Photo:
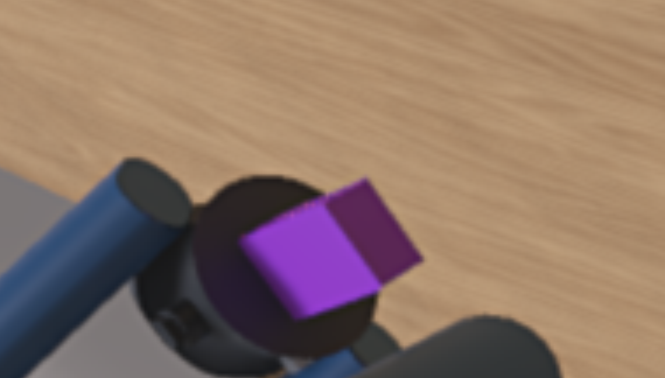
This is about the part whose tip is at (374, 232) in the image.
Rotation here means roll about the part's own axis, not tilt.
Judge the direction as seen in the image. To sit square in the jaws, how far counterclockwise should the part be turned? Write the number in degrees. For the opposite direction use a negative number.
20
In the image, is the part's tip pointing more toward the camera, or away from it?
Toward
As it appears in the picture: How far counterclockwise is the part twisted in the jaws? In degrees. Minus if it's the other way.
-20
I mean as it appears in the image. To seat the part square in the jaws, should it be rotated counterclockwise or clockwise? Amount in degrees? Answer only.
Counterclockwise, 20 degrees
